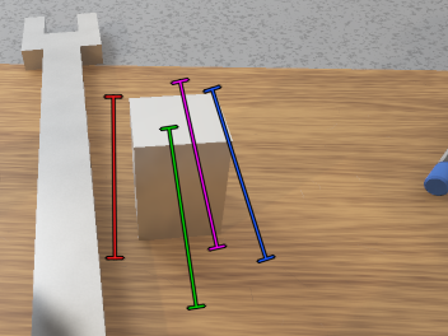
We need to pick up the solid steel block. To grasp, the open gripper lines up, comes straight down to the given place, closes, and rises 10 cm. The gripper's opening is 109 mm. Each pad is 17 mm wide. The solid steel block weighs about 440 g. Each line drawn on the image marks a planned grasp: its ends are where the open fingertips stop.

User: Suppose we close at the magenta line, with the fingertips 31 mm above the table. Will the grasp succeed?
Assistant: Yes.
